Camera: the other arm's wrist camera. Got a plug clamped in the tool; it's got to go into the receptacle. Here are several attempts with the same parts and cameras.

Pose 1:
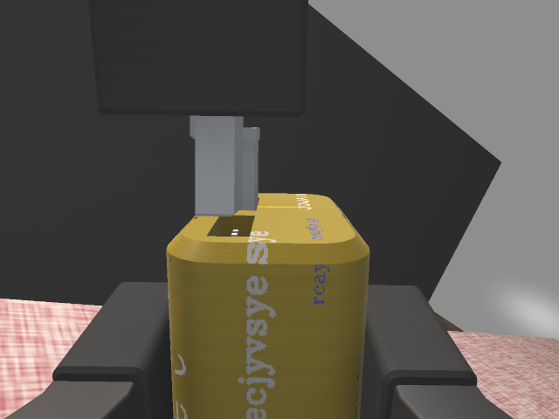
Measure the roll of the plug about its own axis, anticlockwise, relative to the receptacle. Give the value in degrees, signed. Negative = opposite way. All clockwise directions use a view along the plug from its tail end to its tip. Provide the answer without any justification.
0.0
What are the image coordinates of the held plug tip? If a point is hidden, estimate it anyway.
(221, 212)
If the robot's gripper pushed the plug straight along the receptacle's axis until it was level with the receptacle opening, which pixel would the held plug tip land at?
(221, 224)
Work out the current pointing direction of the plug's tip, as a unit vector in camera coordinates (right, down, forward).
[-0.02, 1.00, 0.08]

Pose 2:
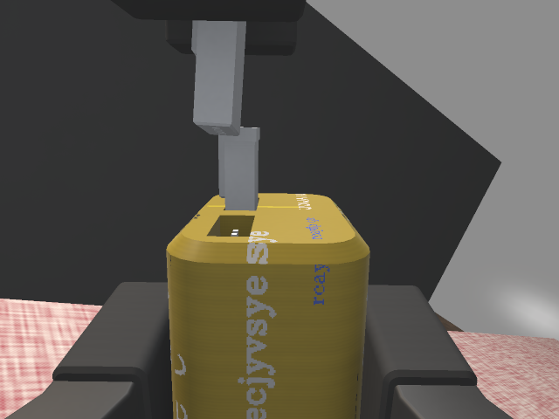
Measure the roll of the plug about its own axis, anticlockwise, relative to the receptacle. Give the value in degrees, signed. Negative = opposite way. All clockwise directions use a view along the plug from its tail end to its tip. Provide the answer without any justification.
0.0
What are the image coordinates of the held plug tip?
(218, 130)
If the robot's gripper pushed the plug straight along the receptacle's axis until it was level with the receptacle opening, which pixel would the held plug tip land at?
(220, 220)
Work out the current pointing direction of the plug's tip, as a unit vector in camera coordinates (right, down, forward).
[-0.06, 1.00, 0.07]

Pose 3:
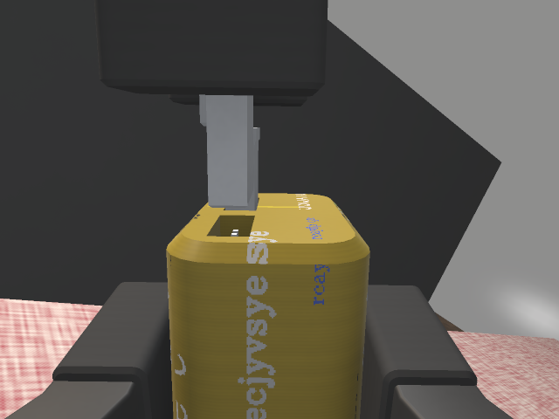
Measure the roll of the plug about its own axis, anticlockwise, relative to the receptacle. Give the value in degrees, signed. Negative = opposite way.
0.0
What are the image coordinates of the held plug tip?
(233, 199)
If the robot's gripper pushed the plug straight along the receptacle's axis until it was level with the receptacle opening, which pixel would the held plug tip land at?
(233, 224)
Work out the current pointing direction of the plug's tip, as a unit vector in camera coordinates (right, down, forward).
[-0.01, 0.98, 0.20]

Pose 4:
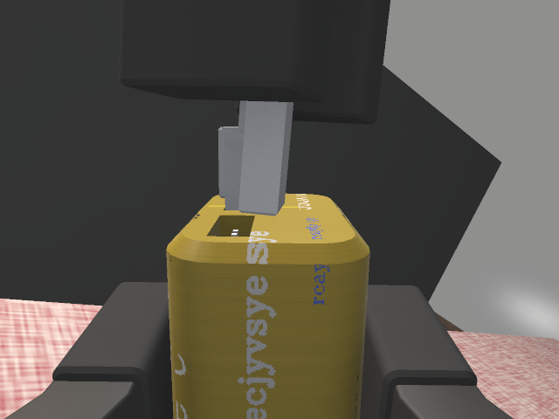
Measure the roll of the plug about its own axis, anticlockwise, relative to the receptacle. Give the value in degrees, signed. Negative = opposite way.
-5.5
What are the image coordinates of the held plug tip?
(263, 208)
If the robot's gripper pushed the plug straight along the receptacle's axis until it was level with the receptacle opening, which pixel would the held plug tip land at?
(263, 226)
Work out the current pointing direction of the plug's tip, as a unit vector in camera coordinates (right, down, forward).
[-0.09, 0.99, 0.14]

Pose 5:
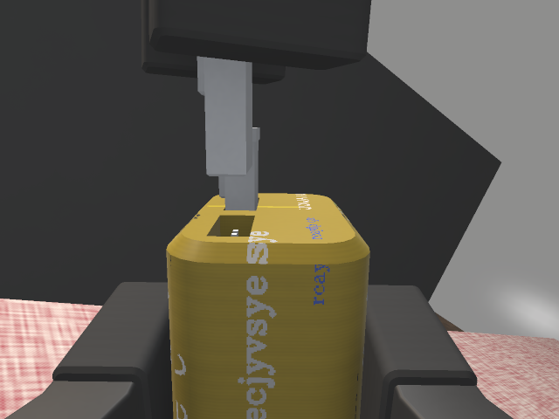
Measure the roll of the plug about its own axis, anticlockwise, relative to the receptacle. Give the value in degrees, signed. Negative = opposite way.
0.0
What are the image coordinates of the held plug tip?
(231, 171)
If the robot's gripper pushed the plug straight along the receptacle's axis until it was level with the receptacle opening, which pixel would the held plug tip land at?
(232, 224)
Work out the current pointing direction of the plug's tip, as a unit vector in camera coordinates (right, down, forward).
[-0.01, 0.98, 0.20]
